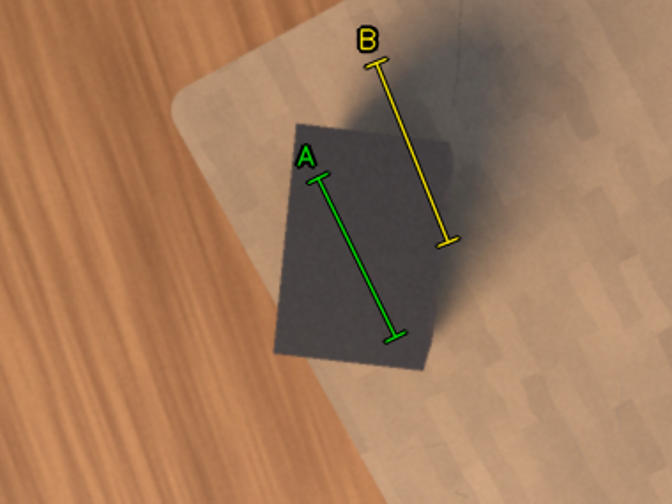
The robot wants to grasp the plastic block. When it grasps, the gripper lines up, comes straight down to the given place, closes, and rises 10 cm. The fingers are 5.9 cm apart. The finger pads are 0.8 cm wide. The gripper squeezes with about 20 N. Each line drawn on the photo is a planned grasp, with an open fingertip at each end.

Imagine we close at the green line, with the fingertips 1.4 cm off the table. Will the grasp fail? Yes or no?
Yes
